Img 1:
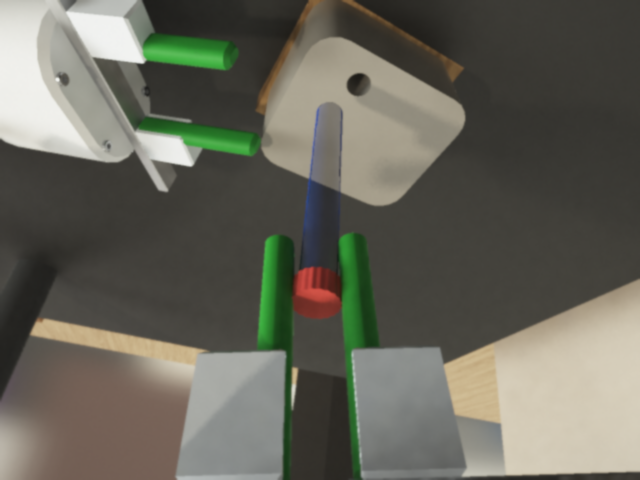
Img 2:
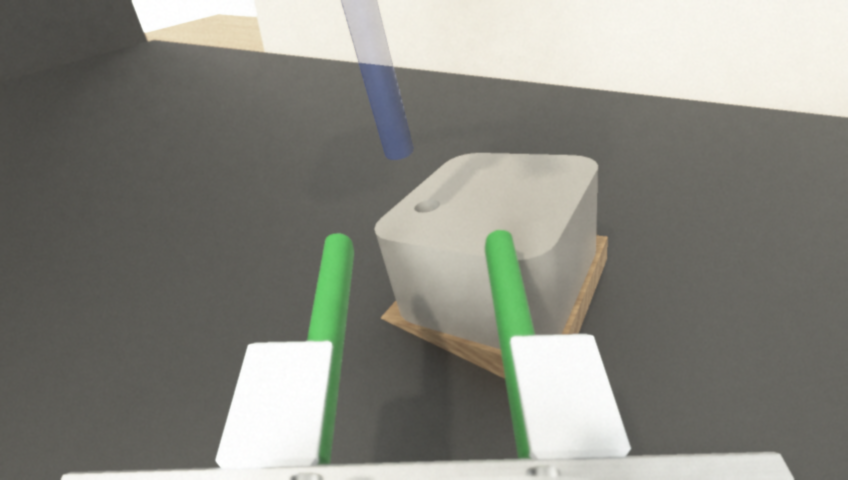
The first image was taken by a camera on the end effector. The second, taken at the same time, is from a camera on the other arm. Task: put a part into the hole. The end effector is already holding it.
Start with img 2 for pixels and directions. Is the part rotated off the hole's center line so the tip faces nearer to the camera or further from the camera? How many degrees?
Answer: Further, 3 deg
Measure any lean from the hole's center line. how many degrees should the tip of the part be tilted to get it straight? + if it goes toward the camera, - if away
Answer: +3°
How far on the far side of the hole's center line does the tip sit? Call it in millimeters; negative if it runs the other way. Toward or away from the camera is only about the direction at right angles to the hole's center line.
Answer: -11.5
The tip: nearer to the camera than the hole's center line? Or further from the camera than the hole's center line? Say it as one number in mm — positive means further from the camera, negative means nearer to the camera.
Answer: -11.5
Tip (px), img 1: [329, 112]
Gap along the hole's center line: 26.3 mm
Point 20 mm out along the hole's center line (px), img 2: [416, 156]
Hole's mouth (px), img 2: [427, 206]
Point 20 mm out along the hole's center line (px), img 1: [362, 111]
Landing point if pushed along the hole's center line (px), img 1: [328, 77]
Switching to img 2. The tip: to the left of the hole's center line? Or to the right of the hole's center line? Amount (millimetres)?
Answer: Left, 5.2 mm
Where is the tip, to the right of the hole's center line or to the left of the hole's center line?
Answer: Left
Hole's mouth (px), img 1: [358, 84]
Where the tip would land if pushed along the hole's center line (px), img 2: [416, 223]
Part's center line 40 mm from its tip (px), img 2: [364, 19]
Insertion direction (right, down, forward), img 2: [0.20, 0.84, 0.51]
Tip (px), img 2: [400, 154]
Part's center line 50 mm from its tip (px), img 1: [323, 206]
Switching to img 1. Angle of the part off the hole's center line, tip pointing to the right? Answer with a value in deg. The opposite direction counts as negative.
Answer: 3
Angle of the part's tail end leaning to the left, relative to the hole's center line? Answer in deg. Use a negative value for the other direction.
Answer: 3
